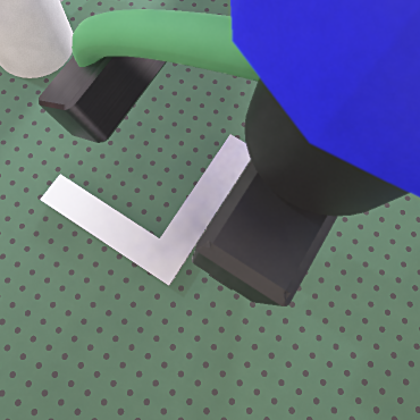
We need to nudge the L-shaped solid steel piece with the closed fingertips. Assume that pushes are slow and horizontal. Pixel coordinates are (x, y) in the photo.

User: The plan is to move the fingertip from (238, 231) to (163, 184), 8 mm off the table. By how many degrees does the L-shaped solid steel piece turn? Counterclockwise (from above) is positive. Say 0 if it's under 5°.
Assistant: 15

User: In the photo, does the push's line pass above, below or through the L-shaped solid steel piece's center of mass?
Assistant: Above it

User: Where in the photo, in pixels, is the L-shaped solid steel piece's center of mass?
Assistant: (159, 213)

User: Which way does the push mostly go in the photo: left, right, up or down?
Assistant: left
